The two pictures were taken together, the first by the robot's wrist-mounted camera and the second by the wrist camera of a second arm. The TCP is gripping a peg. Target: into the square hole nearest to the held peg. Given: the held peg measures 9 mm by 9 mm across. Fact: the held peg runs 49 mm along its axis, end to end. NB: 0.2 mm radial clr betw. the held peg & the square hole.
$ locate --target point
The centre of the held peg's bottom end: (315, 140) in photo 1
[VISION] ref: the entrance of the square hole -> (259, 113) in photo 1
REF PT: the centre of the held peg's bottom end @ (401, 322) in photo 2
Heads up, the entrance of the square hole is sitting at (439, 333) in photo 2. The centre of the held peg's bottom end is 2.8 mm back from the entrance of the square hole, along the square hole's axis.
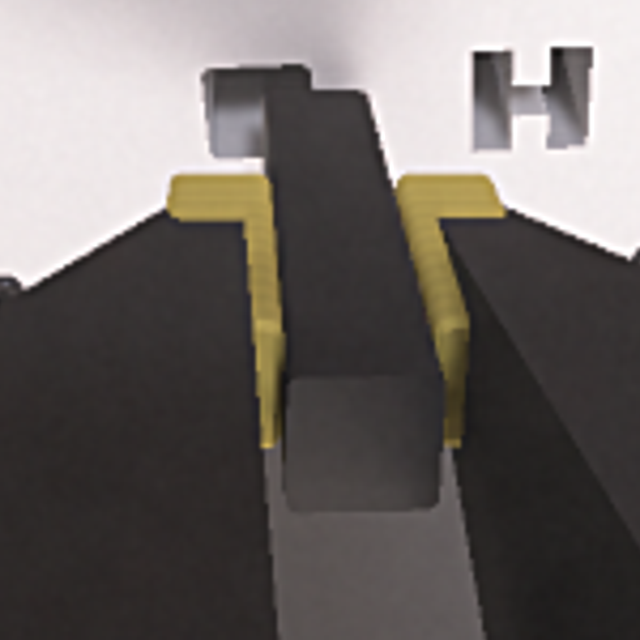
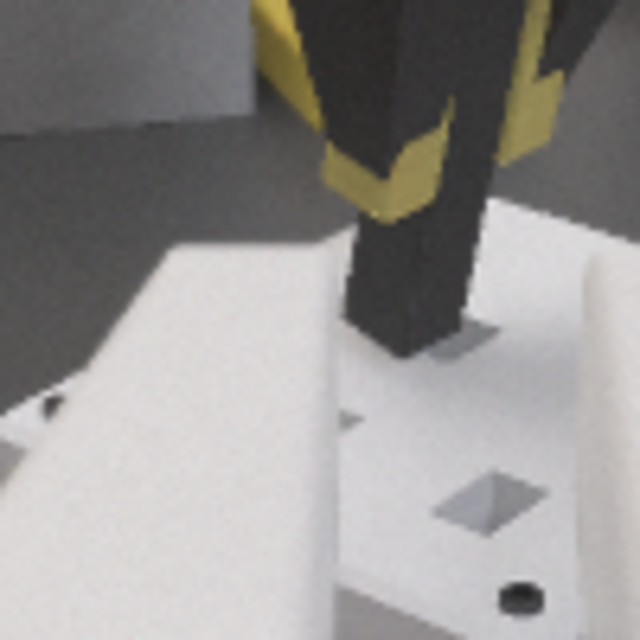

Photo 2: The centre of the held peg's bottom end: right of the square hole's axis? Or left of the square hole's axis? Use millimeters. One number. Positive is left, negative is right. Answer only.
+3.9

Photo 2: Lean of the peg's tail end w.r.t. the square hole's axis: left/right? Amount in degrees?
8° right

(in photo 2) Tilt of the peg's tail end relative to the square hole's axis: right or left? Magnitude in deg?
8° right

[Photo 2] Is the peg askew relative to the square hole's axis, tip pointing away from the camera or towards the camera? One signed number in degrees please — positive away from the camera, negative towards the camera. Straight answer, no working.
+10

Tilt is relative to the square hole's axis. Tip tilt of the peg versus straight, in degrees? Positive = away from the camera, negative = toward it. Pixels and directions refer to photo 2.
+10°

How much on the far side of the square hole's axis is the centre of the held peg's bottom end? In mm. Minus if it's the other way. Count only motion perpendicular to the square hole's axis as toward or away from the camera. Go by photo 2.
-3.0

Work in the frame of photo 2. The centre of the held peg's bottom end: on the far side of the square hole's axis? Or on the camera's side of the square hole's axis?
camera's side

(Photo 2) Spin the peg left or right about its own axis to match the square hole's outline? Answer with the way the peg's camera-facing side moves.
right

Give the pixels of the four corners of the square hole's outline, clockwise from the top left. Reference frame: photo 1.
(200, 68), (311, 63), (316, 155), (210, 160)

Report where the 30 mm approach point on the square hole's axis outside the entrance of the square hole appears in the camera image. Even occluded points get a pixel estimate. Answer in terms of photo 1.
(253, 340)

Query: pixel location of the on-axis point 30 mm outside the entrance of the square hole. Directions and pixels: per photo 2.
(444, 53)

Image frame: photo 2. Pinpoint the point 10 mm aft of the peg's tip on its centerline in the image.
(416, 241)

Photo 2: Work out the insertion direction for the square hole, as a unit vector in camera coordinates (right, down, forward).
[0.01, 0.87, 0.50]

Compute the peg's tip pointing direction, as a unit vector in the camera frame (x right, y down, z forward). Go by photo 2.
[-0.13, 0.75, 0.64]

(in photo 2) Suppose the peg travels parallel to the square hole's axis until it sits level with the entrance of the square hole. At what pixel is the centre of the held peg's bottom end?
(400, 347)

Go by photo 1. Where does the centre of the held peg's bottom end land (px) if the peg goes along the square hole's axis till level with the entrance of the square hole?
(315, 122)

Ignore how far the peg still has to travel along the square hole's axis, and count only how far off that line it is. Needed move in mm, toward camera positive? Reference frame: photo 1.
0.9 mm
